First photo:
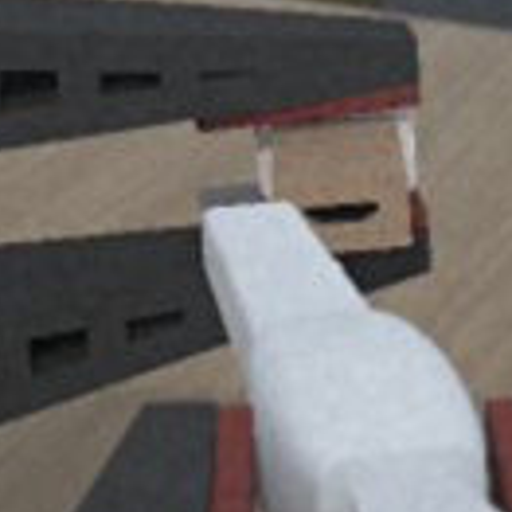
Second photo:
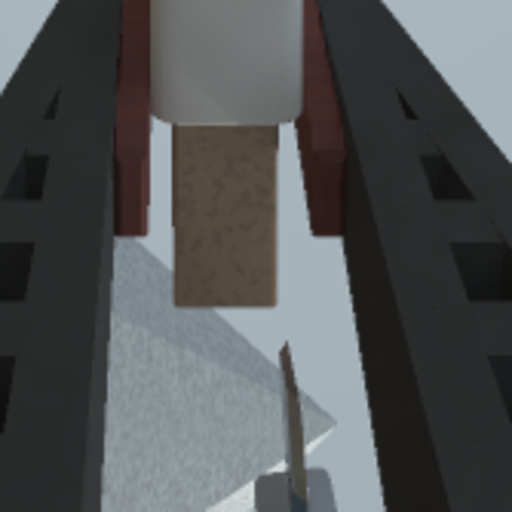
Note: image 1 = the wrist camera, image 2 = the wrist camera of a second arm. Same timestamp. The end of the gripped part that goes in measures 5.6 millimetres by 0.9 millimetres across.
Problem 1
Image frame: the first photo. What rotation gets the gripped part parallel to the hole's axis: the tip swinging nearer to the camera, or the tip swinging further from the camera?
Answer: Nearer
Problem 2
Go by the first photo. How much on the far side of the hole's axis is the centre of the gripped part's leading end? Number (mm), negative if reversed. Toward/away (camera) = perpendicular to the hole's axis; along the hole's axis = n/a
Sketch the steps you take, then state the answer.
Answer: The first photo: tip at [224, 189], hole at [341, 213]
The second photo: tip at [287, 369], hole at [221, 258]
Let g be the gap along the axis, d the offset away from the first photo's camera, and s the offset to the right in the first photo
s ≈ -10.0 mm
In the first photo it looks -3.0 mm out along the axis: 0.41 g + 0.91 d + 0.07 s = -3.0
In the second photo it looks 6.3 mm out along the axis: 0.86 g + 0.05 d - 0.51 s = 6.3
Solving: g = 1.6 mm, d = -3.2 mm
=> -3.2
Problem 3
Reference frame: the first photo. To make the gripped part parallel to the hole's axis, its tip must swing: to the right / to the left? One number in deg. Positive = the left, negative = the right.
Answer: -11
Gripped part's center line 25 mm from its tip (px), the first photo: [281, 296]
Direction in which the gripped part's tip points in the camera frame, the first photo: [-0.23, -0.14, 0.96]
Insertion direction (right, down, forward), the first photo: [-0.04, -0.24, 0.97]
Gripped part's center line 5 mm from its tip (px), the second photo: [292, 431]
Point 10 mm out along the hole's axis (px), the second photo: [221, 392]
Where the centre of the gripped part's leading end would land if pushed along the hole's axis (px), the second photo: [288, 344]
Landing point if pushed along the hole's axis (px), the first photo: [224, 181]
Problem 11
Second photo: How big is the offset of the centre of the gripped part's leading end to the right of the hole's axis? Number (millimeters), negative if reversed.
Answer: +4.5
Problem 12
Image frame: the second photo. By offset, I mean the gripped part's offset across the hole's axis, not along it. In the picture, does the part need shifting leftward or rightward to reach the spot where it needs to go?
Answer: It needs shifting leftward.
